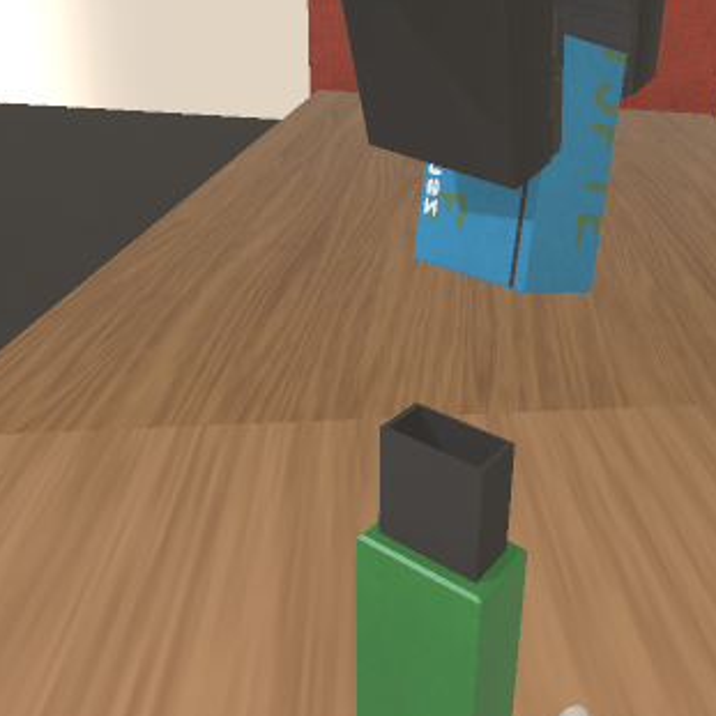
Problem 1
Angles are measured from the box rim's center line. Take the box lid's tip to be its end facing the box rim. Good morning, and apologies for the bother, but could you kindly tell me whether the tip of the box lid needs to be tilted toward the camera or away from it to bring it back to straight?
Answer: Away

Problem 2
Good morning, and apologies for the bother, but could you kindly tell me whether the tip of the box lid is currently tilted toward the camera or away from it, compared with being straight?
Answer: Toward

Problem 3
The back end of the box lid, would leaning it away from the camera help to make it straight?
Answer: No

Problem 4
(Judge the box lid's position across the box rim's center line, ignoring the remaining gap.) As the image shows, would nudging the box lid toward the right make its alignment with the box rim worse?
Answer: Yes

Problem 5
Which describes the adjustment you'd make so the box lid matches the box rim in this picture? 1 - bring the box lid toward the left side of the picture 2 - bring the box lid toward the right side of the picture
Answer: 1

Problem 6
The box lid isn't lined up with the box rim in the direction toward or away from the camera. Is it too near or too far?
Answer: Too near

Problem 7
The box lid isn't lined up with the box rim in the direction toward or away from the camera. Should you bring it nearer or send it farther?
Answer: Farther

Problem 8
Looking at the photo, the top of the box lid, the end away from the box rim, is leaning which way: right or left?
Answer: right

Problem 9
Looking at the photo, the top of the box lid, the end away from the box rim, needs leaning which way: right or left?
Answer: left

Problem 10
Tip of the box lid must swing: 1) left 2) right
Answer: 2
